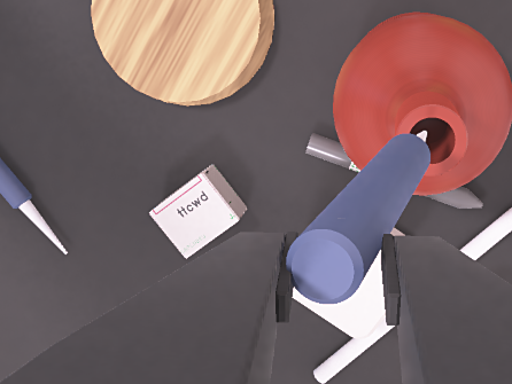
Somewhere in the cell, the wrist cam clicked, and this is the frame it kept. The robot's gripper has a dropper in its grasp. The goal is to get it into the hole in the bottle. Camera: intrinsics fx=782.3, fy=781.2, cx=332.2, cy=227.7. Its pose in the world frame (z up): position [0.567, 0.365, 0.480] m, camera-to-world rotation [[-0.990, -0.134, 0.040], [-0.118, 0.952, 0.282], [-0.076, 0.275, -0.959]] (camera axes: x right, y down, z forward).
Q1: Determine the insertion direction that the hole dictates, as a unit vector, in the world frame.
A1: [0.00, 0.00, -1.00]

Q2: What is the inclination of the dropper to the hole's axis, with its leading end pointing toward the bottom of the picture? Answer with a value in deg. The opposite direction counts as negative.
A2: -1

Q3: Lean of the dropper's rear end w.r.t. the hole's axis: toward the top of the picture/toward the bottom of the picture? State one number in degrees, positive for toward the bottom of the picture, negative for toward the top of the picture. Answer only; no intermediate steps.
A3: 1

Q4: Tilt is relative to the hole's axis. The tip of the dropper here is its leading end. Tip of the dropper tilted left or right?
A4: Right

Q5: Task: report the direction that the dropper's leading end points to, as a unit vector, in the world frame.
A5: [-0.16, -0.03, -0.99]

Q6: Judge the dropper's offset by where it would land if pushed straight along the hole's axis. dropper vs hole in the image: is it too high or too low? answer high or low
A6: high

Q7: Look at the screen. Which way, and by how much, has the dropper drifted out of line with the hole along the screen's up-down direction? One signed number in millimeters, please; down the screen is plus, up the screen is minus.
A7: -2.0 mm

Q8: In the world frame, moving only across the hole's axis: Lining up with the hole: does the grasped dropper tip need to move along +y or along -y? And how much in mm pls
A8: 1.8 mm +y

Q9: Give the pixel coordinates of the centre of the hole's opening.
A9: [431, 140]

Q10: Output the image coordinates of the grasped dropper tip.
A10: [424, 132]

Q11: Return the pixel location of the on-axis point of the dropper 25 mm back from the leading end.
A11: [410, 152]

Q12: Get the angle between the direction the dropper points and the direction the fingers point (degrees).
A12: 14

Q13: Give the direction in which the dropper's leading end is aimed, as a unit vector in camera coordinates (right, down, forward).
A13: [0.23, -0.28, 0.93]

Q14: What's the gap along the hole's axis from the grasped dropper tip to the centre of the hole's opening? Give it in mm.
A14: Unclear from nearly end-on: roughly 0 to 10 mm. A side view would help.

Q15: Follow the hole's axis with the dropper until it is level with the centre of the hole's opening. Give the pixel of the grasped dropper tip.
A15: [424, 132]

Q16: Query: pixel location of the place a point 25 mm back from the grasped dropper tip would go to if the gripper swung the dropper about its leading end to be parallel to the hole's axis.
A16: [429, 151]

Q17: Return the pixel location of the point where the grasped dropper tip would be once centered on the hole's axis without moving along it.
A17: [431, 141]
